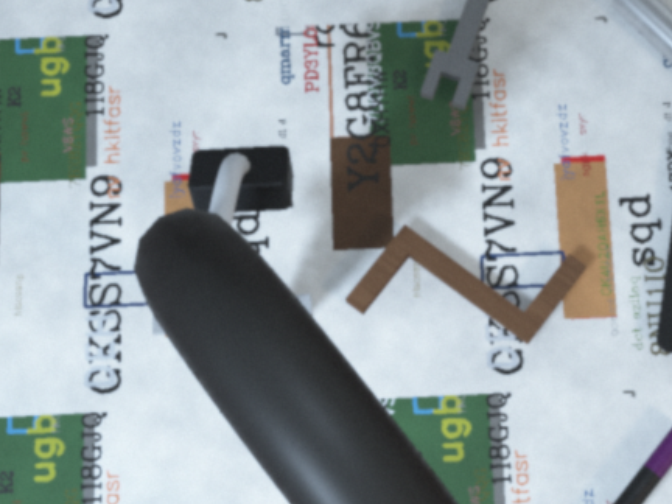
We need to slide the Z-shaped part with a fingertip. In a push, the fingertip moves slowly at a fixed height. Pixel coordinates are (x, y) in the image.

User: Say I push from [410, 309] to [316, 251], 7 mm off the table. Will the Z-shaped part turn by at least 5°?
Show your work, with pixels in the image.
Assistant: In the image, it goes mostly left.
The center of mass is at [466, 284].
The push's line passes below the center of mass.
Pushing left, below the center of mass, turns it clockwise.
Answer: Yes
